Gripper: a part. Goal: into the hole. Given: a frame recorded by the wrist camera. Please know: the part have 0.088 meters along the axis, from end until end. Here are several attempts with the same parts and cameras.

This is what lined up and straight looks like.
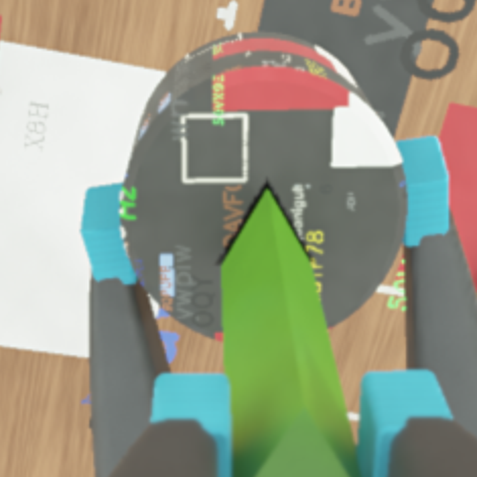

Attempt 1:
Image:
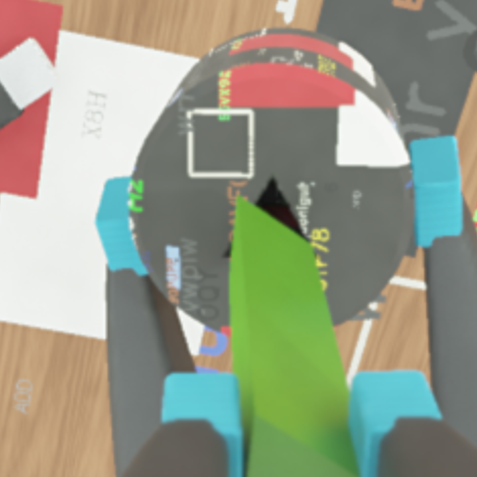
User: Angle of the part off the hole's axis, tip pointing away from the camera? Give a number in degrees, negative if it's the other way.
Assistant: +1
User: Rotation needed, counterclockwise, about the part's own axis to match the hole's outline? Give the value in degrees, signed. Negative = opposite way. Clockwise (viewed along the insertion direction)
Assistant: -25
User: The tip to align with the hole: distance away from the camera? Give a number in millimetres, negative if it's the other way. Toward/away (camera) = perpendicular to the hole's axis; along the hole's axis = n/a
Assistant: -0.6
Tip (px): [259, 240]
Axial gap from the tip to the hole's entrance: 4.2 mm

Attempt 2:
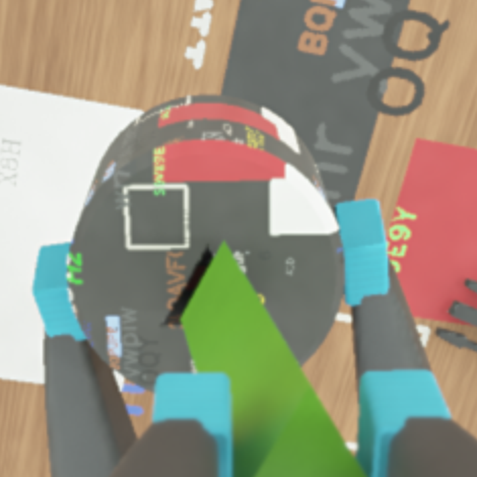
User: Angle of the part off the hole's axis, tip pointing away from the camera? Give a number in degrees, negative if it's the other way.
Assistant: +8
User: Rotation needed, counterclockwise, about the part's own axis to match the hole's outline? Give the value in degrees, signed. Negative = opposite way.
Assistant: 0
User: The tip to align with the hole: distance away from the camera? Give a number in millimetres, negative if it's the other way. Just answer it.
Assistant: +3.1
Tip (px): [224, 291]
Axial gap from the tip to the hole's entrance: 3.6 mm

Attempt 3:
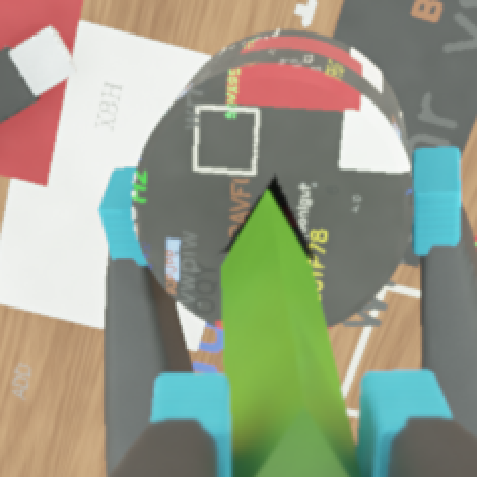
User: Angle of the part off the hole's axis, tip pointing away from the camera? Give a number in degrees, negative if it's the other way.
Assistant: +2
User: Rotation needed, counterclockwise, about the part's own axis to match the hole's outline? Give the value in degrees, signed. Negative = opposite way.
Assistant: -3
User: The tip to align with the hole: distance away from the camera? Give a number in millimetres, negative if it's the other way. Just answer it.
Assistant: +0.3
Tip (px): [266, 240]
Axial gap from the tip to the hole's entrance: 7.0 mm

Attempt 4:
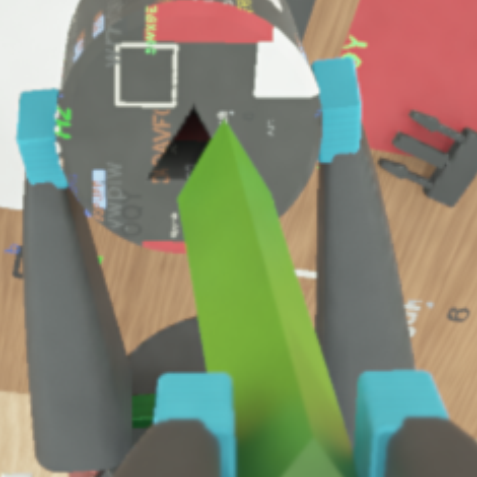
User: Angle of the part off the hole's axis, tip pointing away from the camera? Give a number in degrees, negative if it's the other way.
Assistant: 0
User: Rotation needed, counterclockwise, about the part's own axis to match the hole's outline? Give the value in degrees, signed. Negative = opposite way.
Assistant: -3
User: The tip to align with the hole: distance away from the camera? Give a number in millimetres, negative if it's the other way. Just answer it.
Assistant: +9.1
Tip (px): [224, 170]
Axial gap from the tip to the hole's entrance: 26.5 mm
